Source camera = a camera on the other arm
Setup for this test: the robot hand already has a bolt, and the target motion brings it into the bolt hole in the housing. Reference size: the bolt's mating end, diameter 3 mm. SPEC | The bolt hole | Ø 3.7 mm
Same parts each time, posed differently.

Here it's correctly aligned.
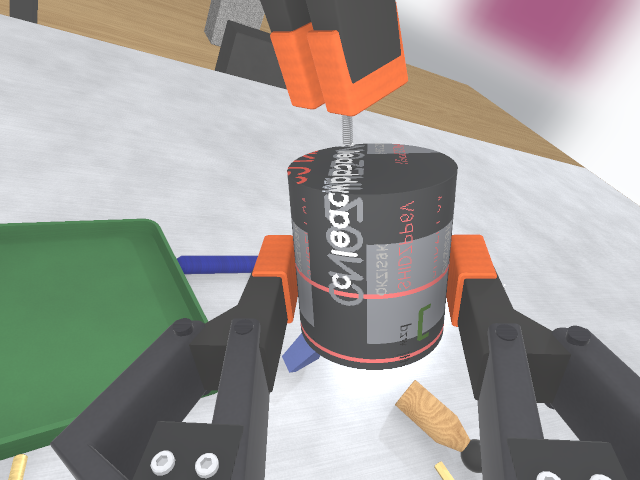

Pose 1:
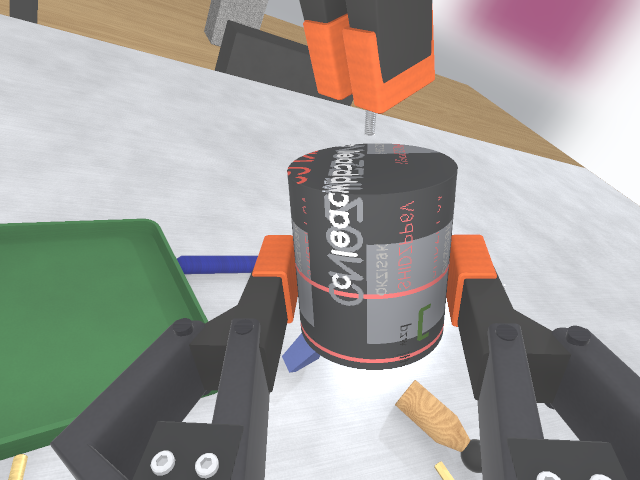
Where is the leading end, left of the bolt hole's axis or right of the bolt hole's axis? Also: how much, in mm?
Right, 5.9 mm
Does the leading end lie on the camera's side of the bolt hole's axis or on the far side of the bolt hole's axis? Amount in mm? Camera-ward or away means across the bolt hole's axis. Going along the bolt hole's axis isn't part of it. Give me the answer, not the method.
Far side, 5.1 mm
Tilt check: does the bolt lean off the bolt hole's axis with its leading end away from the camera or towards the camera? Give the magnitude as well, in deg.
Away, 6°
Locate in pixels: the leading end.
(369,134)
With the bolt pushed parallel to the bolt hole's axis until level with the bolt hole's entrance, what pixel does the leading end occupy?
(369,161)

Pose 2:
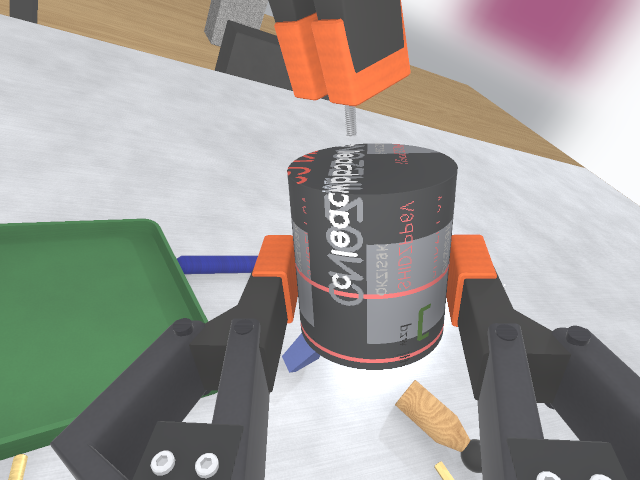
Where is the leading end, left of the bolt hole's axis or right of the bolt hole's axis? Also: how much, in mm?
Right, 1.1 mm
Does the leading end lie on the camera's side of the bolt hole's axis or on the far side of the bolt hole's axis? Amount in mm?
Far side, 2.1 mm
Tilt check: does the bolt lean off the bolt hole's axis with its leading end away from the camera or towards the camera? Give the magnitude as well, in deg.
Away, 2°
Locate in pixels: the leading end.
(351,135)
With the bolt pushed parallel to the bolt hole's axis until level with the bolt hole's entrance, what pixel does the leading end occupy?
(352,165)

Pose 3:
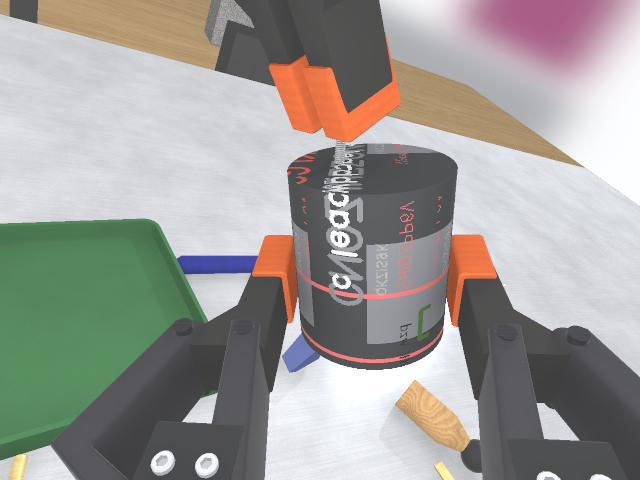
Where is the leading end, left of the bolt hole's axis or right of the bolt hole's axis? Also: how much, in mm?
Left, 2.5 mm
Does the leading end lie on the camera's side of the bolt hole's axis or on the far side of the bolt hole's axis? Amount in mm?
Far side, 4.2 mm
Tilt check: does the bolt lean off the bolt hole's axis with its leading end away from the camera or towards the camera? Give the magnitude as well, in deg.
Towards, 1°
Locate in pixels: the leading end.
(339,162)
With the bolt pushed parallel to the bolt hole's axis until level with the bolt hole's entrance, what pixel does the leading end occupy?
(339,163)

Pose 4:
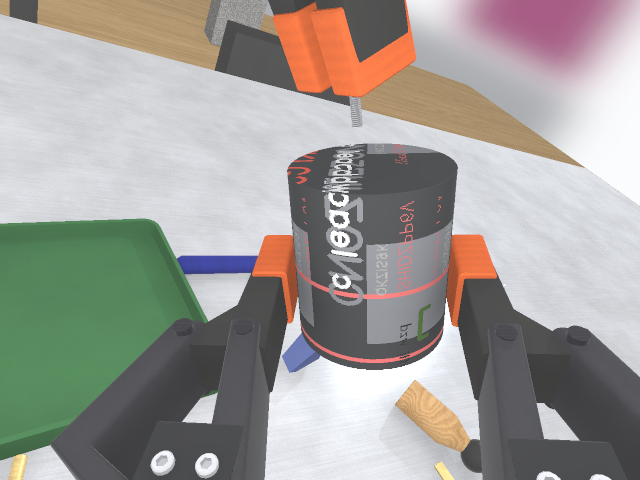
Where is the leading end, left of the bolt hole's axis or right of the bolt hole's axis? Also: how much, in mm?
Right, 2.6 mm
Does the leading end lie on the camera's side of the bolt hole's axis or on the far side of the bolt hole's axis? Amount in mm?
0.0 mm
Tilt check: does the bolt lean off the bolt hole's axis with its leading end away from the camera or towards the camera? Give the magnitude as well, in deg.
Away, 4°
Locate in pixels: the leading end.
(357,126)
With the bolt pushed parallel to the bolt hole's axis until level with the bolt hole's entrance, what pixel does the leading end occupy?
(358,167)

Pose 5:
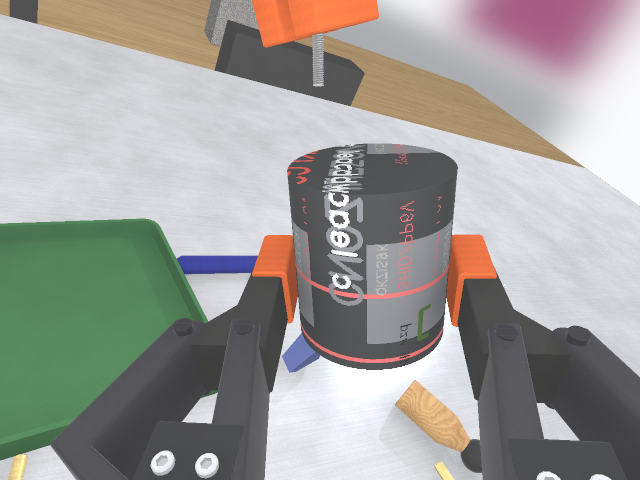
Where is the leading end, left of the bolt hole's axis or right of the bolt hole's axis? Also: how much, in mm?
Left, 7.2 mm
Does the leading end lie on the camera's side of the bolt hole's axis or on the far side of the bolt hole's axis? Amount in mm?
Far side, 3.0 mm
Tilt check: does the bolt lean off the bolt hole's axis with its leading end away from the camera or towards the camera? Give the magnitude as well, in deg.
Towards, 13°
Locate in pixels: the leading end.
(318,85)
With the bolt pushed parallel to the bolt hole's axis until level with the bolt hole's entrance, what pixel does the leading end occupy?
(322,165)
